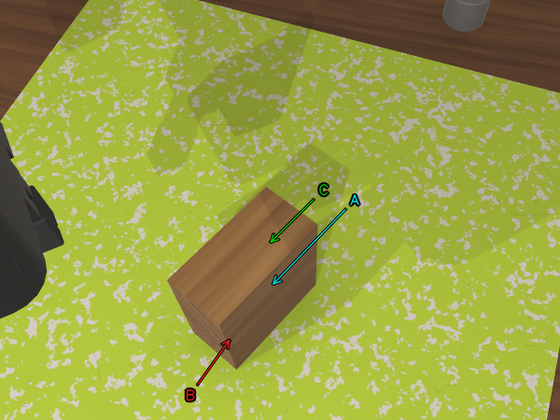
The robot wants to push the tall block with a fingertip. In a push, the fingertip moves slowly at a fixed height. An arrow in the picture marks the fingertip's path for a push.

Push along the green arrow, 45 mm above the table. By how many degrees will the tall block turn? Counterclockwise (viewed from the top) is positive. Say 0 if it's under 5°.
0
